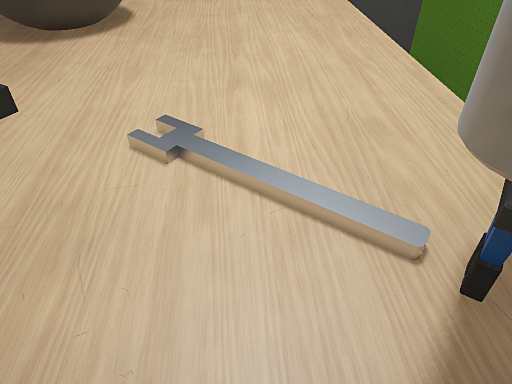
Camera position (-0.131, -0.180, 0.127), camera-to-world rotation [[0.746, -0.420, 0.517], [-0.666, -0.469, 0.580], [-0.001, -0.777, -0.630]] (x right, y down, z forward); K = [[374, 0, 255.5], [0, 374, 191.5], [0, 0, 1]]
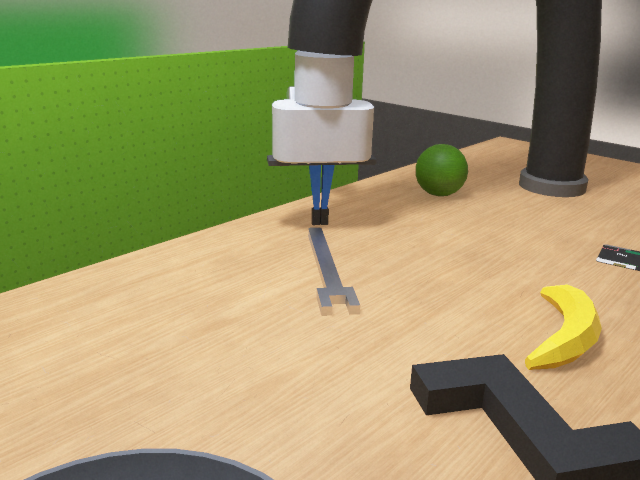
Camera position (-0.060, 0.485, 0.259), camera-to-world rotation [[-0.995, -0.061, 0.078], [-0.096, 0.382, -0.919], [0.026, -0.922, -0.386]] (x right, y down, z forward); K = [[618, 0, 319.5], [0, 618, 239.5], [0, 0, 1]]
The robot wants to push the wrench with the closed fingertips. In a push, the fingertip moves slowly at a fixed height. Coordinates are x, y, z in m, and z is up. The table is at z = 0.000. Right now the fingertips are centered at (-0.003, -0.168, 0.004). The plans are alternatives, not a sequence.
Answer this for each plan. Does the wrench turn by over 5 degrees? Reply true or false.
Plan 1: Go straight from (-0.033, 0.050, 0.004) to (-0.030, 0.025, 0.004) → false
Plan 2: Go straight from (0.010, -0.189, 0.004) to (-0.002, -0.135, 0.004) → false
